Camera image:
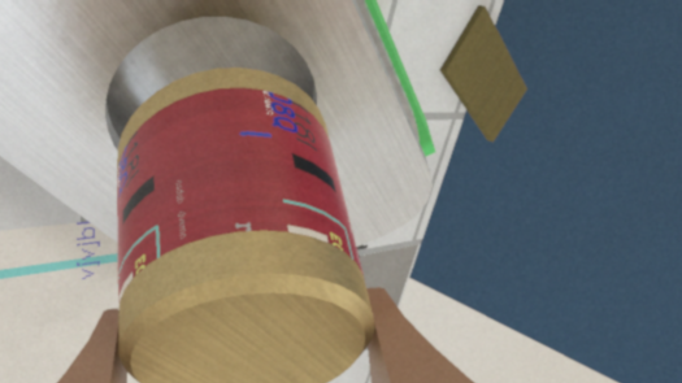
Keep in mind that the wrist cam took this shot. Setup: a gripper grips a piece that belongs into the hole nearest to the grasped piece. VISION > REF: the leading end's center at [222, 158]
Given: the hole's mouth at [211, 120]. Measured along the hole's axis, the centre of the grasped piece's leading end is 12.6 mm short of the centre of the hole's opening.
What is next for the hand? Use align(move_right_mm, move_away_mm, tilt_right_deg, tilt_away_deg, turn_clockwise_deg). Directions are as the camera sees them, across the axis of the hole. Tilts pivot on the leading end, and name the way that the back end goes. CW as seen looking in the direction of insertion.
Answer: align(-1.8, 0.7, -2, 1, 0)

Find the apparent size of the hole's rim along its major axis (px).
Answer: 212

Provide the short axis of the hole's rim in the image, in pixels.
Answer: 177

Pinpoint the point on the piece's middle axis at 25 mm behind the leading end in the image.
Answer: [233, 248]

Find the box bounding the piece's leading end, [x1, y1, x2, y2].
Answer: [126, 70, 317, 223]

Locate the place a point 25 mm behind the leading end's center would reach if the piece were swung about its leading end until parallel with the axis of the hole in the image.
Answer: [229, 250]

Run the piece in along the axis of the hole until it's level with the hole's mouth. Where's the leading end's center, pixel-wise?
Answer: [218, 117]

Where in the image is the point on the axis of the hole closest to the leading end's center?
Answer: [214, 161]
